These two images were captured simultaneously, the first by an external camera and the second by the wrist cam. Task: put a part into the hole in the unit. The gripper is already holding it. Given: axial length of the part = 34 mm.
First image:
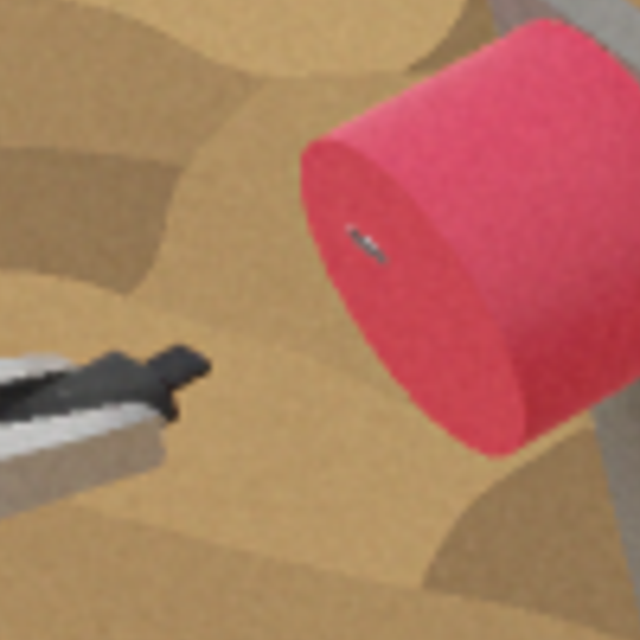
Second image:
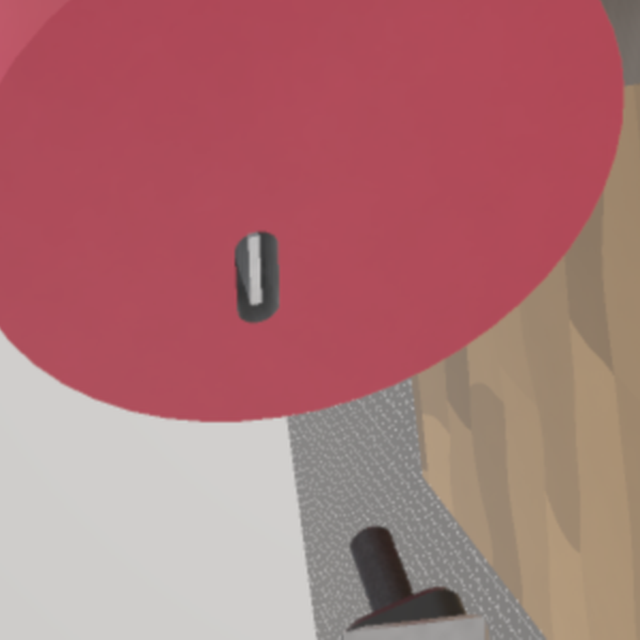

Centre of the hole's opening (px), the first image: (367, 246)
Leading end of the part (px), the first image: (196, 356)
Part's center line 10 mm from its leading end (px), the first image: (128, 394)
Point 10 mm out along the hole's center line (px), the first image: (302, 282)
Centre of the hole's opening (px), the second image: (257, 278)
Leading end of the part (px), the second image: (379, 565)
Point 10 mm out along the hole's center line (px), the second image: (292, 376)
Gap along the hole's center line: 27.3 mm
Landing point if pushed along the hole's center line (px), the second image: (266, 261)
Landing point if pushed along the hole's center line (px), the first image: (375, 255)
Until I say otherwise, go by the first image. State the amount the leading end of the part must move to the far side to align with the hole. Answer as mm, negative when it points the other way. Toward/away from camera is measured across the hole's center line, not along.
0.6
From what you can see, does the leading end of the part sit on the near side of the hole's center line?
Yes
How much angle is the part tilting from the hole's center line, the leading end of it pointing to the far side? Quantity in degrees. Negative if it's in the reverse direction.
0.0
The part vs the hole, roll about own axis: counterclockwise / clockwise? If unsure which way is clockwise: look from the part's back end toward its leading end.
Counterclockwise
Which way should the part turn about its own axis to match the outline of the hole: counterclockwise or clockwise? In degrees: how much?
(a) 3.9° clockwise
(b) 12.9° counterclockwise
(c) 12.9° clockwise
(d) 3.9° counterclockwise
c
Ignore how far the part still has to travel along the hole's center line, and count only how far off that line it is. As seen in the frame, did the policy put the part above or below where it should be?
Below
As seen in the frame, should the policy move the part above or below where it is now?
Above
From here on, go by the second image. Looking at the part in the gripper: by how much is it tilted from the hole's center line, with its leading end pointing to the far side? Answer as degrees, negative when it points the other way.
0.0
